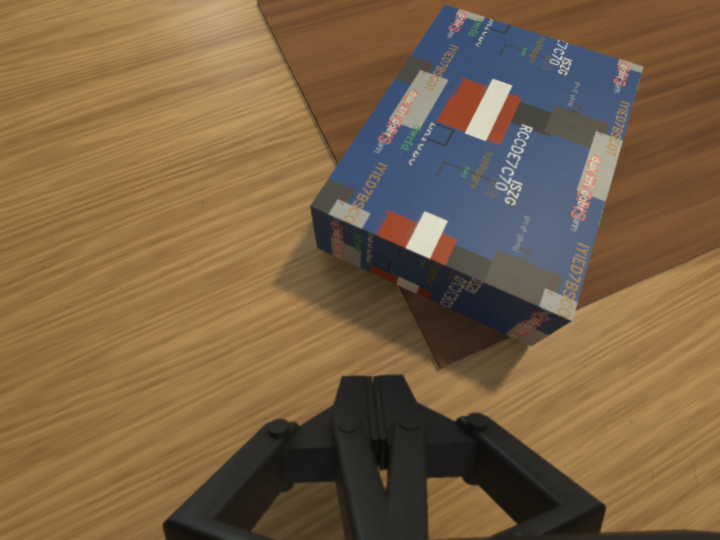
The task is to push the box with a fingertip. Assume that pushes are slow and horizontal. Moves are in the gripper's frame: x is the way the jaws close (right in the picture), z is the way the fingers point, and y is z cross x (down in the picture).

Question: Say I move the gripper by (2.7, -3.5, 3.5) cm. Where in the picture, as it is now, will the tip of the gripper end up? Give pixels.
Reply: (446, 233)

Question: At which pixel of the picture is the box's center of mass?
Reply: (483, 155)

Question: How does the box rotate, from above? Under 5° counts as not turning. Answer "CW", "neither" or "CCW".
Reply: neither
